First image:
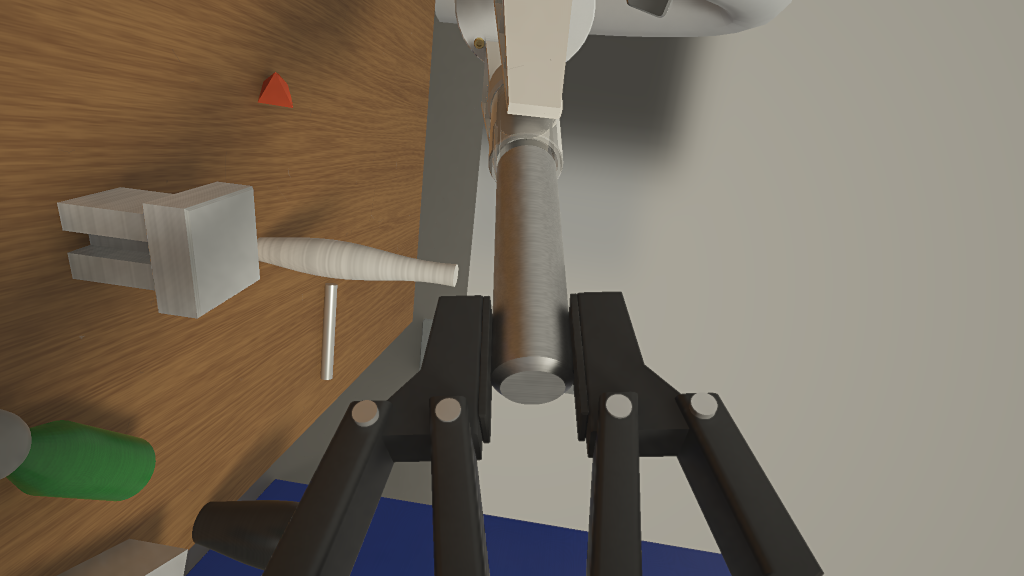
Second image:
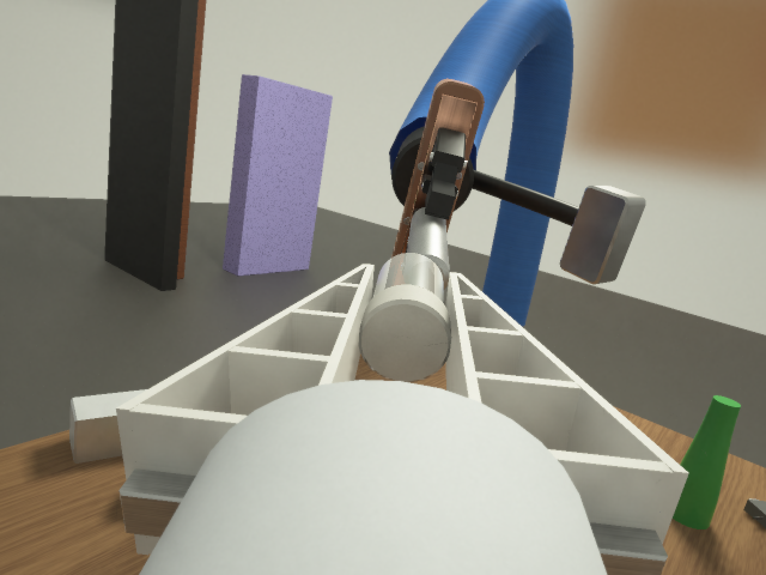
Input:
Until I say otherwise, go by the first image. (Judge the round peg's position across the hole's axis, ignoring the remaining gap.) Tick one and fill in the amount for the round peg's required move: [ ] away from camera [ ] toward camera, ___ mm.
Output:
Away from camera, 6 mm
